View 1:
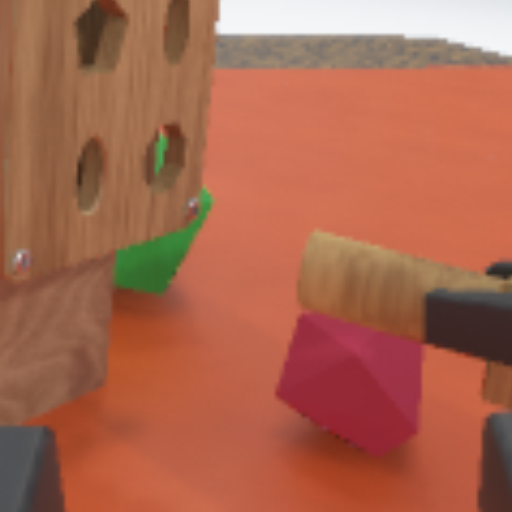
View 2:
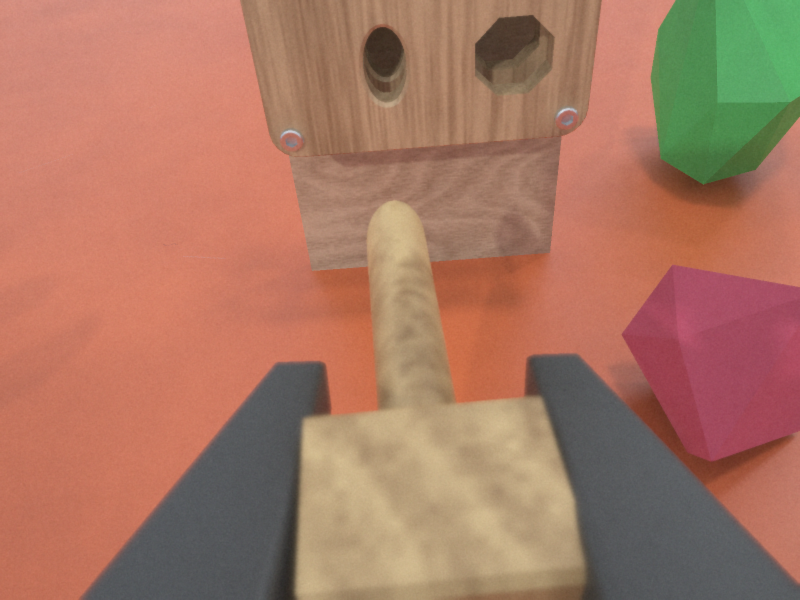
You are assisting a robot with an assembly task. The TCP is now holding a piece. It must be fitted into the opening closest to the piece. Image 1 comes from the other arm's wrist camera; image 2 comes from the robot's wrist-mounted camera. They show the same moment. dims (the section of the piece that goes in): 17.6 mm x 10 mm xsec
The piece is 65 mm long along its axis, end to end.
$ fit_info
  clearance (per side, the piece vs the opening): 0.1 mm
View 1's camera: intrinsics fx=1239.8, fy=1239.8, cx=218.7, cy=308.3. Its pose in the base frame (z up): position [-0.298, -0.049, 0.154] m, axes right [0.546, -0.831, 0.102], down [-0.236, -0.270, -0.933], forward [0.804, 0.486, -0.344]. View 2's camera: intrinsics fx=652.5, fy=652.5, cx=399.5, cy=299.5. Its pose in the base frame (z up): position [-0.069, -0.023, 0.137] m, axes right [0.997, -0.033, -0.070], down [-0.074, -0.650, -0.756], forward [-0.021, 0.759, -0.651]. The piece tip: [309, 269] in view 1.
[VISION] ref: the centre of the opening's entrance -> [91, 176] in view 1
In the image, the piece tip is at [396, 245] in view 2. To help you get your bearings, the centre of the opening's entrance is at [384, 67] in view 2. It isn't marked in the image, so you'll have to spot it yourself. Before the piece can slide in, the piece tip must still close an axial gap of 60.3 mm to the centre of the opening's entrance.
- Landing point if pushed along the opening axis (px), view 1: [90, 205]

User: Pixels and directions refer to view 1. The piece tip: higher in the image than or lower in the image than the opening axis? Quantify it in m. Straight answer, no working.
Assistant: Lower, 0.0068 m

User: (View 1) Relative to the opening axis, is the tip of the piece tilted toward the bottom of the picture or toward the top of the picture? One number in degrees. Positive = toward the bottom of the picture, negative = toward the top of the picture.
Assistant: 1
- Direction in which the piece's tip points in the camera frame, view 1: [-0.85, -0.26, 0.45]
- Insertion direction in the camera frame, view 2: [-0.03, -0.65, 0.76]
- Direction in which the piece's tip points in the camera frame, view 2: [-0.08, -0.65, 0.76]

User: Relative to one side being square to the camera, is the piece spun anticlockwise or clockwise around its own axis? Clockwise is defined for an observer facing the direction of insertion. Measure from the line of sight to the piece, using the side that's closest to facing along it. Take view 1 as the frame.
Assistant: Anticlockwise

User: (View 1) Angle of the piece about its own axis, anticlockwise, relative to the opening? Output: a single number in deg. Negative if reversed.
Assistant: -1

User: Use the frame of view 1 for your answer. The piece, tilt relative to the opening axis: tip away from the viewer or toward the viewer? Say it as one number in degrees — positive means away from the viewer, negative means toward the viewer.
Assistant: -2
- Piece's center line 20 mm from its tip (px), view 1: [394, 293]
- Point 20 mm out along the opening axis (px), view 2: [386, 103]
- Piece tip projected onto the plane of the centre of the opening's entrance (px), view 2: [389, 97]

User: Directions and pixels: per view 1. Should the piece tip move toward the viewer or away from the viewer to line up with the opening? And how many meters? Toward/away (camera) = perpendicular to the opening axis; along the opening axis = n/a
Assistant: Toward, 0.0027 m

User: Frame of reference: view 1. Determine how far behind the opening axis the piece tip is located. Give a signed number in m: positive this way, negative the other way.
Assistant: 0.0027
